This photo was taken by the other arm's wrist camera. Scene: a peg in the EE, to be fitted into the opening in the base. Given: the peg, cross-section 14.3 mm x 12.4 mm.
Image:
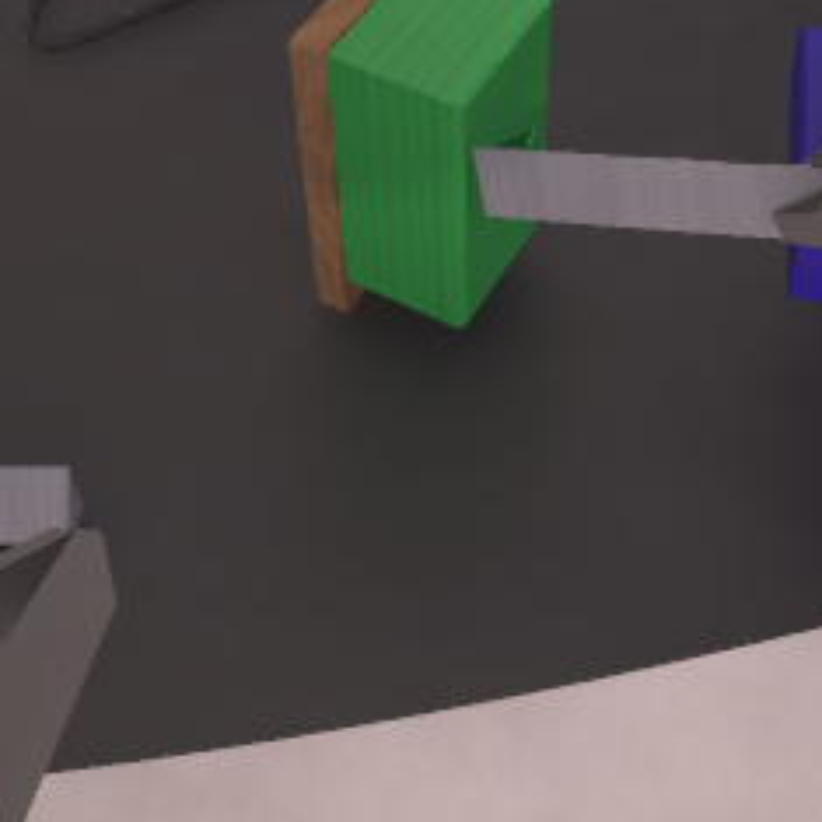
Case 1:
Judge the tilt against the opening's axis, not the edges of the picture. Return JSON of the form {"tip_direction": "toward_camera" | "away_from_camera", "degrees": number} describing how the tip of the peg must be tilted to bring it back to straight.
{"tip_direction": "toward_camera", "degrees": 7}
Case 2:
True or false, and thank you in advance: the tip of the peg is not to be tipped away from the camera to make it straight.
True
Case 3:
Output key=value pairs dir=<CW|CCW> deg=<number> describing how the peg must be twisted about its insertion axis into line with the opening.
dir=CCW deg=11
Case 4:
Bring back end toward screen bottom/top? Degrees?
Toward screen bottom, 16°
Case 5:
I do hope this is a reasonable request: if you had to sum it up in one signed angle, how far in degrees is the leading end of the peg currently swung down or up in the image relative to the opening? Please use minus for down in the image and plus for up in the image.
-16°
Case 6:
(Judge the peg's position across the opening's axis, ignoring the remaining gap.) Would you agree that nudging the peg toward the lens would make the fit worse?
Yes
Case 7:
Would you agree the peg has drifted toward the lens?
Yes
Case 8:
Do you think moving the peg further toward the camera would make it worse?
Yes
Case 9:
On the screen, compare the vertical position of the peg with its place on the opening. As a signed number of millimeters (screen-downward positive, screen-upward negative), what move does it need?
-2.8 mm
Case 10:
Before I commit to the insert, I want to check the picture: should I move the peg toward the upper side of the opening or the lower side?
Move it toward the upper side in the picture.
